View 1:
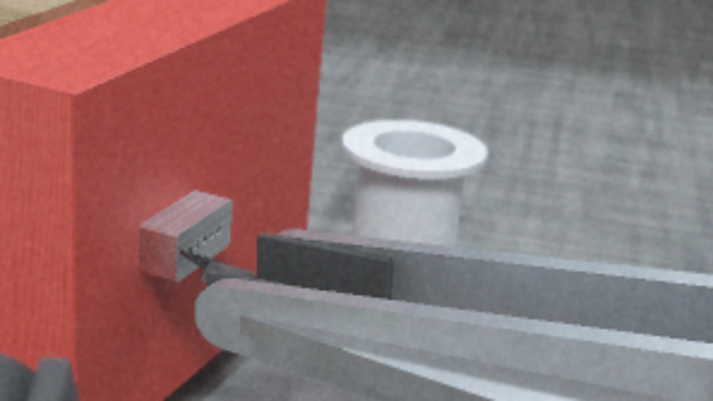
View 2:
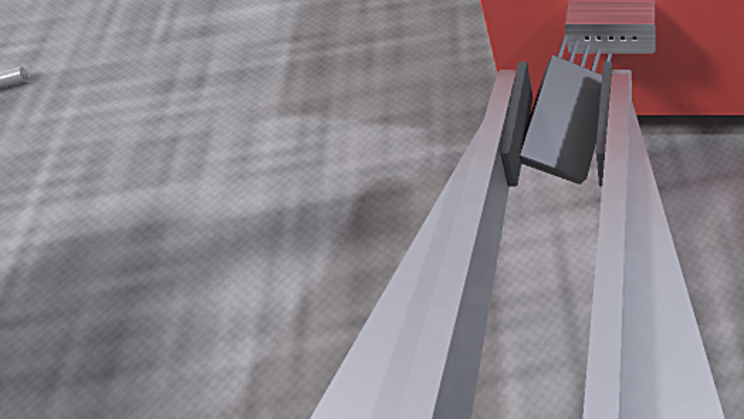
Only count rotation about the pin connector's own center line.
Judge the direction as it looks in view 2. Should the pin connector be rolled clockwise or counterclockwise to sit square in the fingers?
counterclockwise

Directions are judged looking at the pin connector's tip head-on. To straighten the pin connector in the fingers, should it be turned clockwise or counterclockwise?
clockwise

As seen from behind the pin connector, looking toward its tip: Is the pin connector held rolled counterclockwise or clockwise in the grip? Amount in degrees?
clockwise, 25 deg

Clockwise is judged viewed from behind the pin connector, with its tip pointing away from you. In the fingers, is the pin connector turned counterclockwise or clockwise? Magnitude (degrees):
clockwise, 25 deg
